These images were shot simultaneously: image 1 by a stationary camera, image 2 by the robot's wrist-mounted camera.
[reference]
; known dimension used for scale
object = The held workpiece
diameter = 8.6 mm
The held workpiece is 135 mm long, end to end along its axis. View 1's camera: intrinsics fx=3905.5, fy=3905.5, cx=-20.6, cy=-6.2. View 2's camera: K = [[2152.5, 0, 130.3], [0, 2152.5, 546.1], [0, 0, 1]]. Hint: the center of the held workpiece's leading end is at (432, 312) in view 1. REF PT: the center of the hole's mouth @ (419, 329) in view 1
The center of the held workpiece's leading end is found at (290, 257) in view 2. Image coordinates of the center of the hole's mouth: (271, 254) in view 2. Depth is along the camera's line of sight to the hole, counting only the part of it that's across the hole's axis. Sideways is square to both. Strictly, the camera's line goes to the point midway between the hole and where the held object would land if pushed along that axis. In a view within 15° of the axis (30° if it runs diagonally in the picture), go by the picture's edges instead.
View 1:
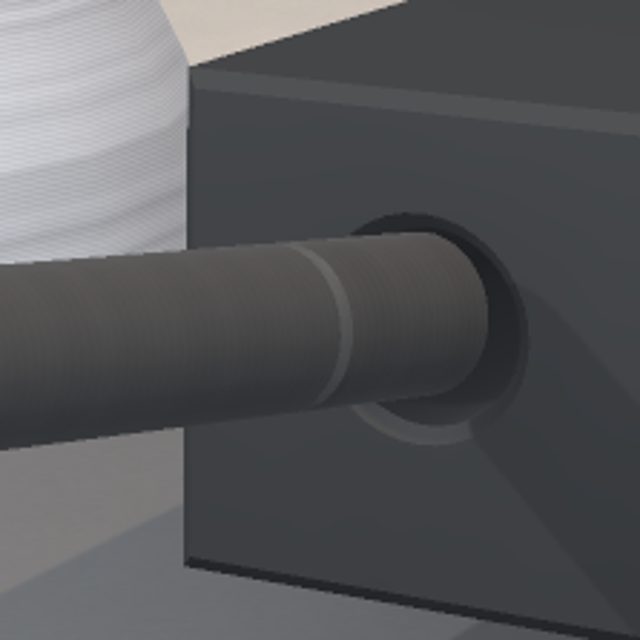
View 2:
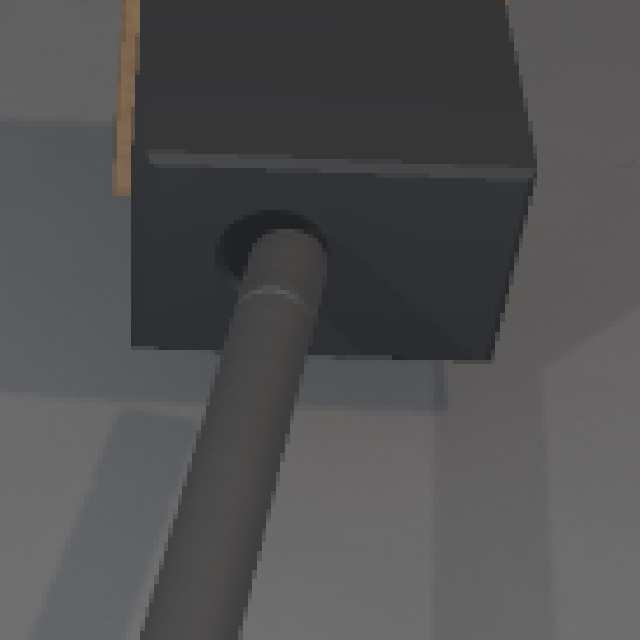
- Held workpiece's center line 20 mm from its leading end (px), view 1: (190, 337)
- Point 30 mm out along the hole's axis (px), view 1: (148, 457)
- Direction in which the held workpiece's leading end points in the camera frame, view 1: [0.68, 0.00, 0.73]
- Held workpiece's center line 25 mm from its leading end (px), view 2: (255, 390)
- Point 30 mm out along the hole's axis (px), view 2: (283, 445)
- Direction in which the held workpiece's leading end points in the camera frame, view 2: [0.20, -0.64, 0.74]
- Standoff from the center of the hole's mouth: 2.3 mm
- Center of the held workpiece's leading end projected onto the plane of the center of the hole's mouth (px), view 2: (289, 244)
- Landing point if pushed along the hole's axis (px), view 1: (451, 303)
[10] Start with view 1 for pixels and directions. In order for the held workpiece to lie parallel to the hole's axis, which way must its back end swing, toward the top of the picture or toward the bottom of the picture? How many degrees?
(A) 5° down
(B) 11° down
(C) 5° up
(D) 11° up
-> B
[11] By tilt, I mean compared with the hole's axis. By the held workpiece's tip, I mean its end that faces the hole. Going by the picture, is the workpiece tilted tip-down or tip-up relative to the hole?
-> tip-down
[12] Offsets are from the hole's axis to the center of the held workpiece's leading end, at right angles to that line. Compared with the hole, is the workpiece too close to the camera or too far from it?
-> Too close
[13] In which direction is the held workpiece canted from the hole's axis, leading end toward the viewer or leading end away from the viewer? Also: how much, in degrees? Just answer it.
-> 7° toward
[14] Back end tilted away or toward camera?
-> away
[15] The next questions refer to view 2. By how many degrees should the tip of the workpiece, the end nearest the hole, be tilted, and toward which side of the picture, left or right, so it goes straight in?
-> 11° to the left
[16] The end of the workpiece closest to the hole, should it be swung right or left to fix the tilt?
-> It should be swung left.
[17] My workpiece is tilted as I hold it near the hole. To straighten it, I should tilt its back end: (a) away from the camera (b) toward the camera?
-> a
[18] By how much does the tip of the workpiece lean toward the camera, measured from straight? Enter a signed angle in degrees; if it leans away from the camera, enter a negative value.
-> -8°
